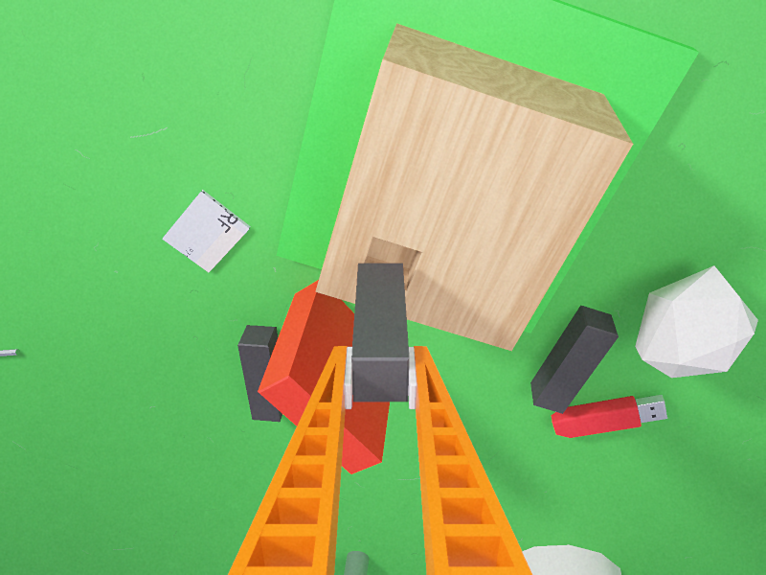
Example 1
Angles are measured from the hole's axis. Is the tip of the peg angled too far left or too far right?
Too far left
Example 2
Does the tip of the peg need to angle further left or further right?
Further right
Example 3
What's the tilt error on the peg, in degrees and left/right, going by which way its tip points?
5° left
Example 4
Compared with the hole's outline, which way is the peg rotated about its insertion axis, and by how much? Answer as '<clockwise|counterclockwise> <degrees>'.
counterclockwise 17
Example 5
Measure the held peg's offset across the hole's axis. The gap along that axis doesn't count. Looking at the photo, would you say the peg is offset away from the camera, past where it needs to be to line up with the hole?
Yes
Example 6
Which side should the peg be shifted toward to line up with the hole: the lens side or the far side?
the lens side
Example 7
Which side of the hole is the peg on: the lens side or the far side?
the far side
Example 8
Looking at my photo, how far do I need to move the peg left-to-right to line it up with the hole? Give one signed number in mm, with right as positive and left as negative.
+2.2 mm
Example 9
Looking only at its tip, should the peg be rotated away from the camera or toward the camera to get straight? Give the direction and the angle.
Toward the camera, 6°
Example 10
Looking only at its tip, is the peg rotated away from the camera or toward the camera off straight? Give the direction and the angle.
Away from the camera, 6°
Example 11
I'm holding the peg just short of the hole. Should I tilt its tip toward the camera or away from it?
Toward the camera.
